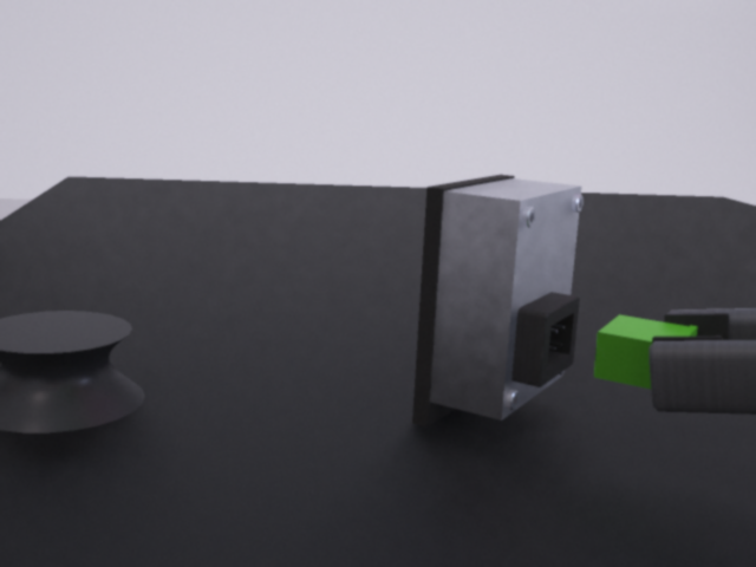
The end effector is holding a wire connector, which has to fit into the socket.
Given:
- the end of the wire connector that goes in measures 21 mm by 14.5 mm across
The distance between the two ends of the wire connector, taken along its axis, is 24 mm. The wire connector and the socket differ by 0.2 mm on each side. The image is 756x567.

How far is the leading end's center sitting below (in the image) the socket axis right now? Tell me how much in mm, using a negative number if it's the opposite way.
-1.5
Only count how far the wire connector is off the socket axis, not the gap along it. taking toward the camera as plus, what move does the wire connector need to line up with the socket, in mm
-7.5 mm
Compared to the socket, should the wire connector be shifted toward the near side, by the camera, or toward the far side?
Toward the far side, 7.5 mm.
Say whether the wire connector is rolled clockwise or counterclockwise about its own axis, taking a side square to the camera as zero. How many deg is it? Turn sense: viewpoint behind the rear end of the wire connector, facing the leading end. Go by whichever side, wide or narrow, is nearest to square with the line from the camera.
19° counterclockwise
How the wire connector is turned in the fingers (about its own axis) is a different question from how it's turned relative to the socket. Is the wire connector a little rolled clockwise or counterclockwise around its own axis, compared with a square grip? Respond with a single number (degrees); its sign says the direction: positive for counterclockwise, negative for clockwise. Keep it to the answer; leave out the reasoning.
0
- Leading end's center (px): (606, 345)
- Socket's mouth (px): (560, 340)
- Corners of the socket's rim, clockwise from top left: (551, 325), (574, 312), (569, 354), (546, 370)
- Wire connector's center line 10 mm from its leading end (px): (638, 351)
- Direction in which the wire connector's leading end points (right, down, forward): [-0.85, -0.15, 0.50]
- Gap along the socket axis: 16.9 mm
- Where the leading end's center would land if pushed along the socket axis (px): (554, 334)
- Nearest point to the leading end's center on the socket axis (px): (611, 351)
